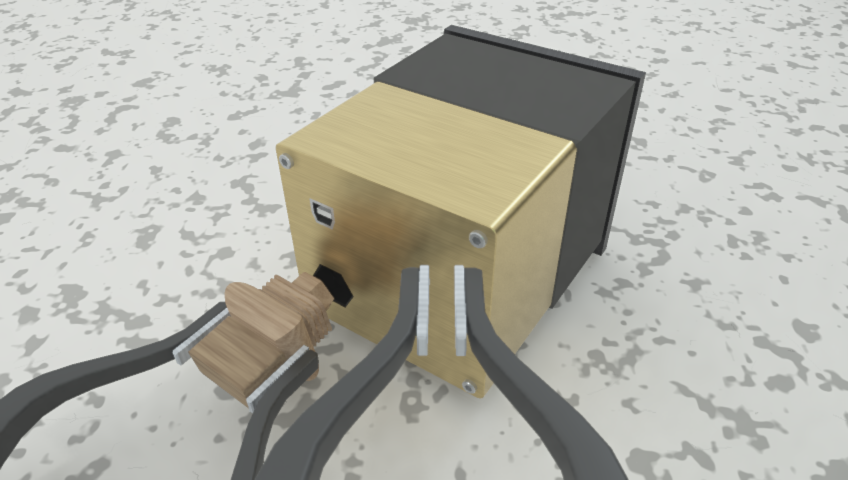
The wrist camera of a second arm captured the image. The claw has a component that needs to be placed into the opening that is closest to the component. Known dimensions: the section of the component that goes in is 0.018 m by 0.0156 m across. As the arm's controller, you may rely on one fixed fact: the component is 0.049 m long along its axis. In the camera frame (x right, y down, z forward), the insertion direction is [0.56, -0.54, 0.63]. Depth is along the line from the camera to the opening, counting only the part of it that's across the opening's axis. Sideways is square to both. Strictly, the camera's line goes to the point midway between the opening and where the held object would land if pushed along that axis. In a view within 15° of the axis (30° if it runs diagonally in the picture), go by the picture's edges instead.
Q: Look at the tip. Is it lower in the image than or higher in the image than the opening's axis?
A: higher

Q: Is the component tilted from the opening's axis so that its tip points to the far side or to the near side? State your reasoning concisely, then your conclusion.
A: If it were straight, the component would be seen about 61° from end-on
It's seen about 69° from end-on
Its rear end leans 69 - 61 = 8° to the far side, so its tip points to the near side
=> near side

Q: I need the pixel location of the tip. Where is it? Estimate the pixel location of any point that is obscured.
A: (317,289)

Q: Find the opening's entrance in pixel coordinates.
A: (332,286)

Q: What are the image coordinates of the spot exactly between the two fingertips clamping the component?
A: (270,330)

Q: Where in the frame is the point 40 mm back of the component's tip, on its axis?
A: (238,363)

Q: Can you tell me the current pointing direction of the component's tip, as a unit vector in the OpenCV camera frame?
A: [0.60, -0.61, 0.52]

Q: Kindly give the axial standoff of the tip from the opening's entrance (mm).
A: 4.3 mm

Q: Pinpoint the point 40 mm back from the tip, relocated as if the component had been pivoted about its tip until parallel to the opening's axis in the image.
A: (239,357)

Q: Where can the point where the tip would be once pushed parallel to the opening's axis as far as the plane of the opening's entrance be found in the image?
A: (324,282)
